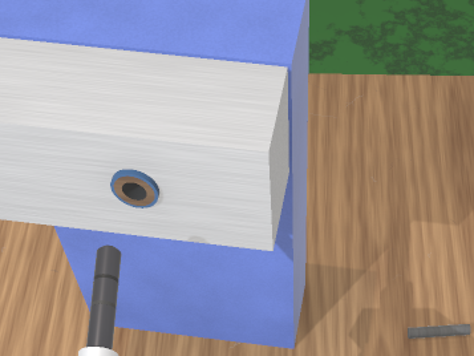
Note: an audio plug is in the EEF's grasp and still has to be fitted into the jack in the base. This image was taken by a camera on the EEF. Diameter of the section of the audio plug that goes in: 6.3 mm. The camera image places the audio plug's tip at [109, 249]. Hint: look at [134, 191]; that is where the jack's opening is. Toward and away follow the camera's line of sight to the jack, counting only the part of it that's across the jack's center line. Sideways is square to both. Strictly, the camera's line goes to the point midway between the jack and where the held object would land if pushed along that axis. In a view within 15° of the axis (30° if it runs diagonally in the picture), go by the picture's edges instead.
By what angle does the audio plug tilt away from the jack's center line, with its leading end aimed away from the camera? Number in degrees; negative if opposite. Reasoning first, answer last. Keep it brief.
If it were straight, the audio plug would be seen about 55° from end-on
It's seen about 60° from end-on
Its tail end leans 60 - 55 = 5° further from the camera, so its leading end points nearer to the camera
Answer: -5
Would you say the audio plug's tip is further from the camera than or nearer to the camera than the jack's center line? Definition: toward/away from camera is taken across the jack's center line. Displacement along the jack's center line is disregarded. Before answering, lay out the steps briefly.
Leading end at [109, 249], jack at [134, 191]
Gap along the axis ≈ 24.0 mm
Pushed straight in, it lands at [131, 182]
Its miss has a component of 7.7 px nearer to the camera
Scale that way ≈ 2.32 px/mm
Offset = 7.7 / 2.32 = 3.3 mm
Answer: Nearer
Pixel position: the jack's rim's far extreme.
[131, 199]
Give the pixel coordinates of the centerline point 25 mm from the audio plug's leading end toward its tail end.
[100, 336]
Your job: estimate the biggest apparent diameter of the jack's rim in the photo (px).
26 px
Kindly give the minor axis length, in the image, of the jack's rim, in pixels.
16 px
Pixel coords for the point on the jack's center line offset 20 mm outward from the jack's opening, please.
[116, 246]
